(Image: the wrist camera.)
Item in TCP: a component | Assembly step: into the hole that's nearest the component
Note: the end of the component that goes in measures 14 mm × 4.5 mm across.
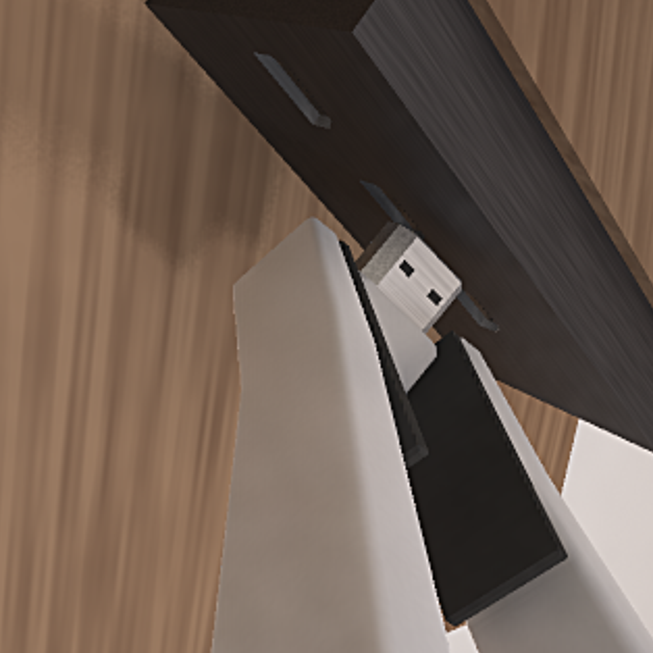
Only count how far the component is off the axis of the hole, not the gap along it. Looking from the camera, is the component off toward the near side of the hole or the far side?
Near side

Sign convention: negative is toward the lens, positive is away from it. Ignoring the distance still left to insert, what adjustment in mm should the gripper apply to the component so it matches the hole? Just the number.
1.5

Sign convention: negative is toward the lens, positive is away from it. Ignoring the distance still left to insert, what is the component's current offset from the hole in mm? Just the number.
-1.5

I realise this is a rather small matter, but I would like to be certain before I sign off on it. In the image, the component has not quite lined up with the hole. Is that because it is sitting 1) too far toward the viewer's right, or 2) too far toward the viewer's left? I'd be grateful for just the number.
1

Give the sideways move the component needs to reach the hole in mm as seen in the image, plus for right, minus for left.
-6.9 mm

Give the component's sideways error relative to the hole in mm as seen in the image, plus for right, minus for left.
+6.9 mm

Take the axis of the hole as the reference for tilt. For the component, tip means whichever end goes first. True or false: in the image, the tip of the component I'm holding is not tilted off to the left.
True

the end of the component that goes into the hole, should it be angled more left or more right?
left

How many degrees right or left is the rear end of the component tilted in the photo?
5° left.
